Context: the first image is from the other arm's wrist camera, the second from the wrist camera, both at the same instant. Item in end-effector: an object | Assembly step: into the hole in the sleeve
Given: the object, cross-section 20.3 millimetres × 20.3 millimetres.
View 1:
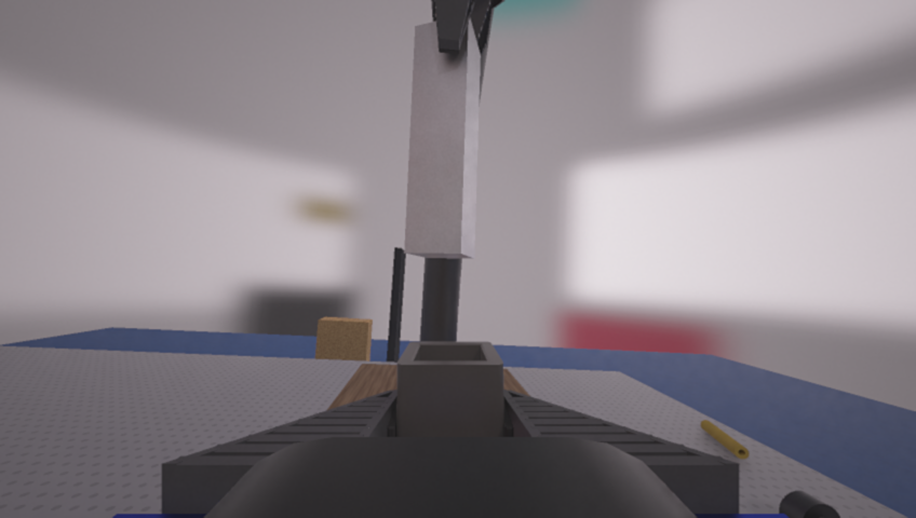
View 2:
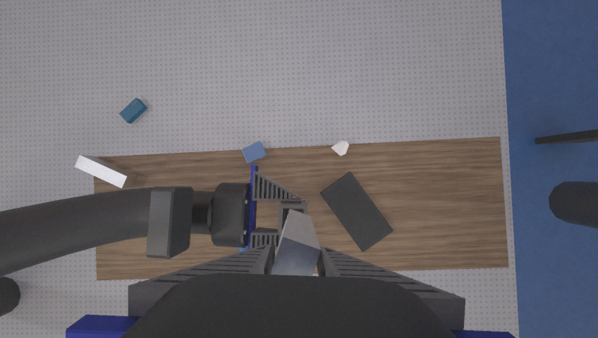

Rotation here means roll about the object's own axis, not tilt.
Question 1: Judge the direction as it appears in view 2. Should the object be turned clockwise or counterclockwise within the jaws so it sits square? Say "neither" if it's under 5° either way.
Counterclockwise
